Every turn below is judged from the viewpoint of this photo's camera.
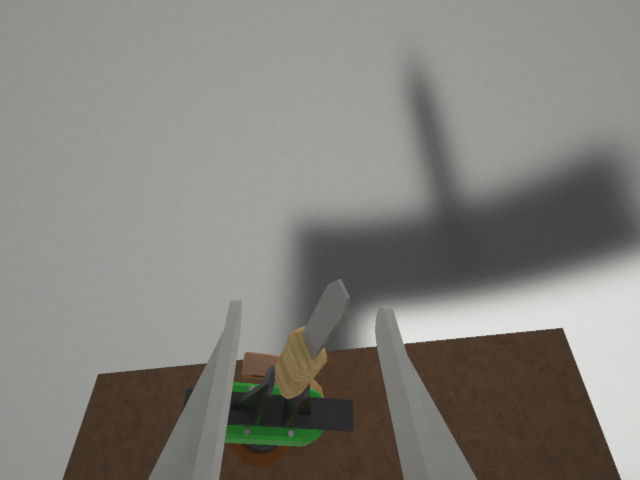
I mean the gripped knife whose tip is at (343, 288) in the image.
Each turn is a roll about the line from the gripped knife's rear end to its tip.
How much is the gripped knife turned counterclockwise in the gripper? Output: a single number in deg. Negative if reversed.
+26

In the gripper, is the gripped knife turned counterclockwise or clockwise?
counterclockwise
